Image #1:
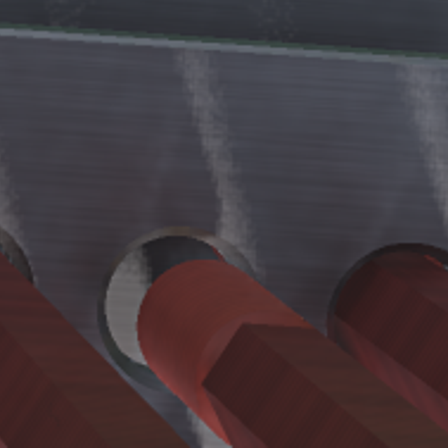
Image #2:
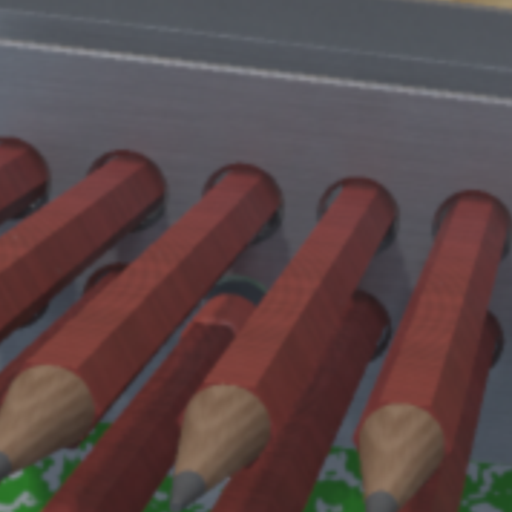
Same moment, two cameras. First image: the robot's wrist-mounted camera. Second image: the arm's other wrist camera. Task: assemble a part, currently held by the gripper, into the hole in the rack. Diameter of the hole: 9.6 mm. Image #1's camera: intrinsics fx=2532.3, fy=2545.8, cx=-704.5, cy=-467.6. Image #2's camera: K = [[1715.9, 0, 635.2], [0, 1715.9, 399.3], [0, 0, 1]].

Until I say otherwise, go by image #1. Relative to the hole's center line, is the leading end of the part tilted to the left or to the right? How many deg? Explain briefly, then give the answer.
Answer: Leading end at [199, 322]
20 mm back along its center line: [320, 429]
If it were straight, that would be at [321, 429]
The difference has a component of 1.0 px to the left
At about 17.19 px/mm, that's 1.0 / 17.19 = 0.1 mm
Its tail end leans asin(0.1 / 20) = 0° that way
So: 0°

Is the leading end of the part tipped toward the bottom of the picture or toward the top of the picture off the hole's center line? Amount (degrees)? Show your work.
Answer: Leading end at [199, 322]
20 mm back along its center line: [320, 429]
If it were straight, that would be at [321, 429]
The difference has a component of 0.0 px toward the top of the picture
At about 17.27 px/mm, that's 0.0 / 17.27 = 0.0 mm
Its tail end leans asin(0.0 / 20) = 0° that way
So: 0°
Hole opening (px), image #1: [180, 310]
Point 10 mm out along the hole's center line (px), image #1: [235, 358]
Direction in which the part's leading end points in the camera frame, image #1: [0.00, 0.00, 1.00]
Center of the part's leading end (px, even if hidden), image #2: [232, 324]
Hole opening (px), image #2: [237, 315]
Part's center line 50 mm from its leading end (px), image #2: [136, 454]
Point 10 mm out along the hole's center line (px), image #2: [222, 335]
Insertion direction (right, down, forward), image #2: [-0.01, -0.32, 0.95]
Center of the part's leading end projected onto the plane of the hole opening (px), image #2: [237, 317]
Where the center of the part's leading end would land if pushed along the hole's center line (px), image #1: [180, 306]
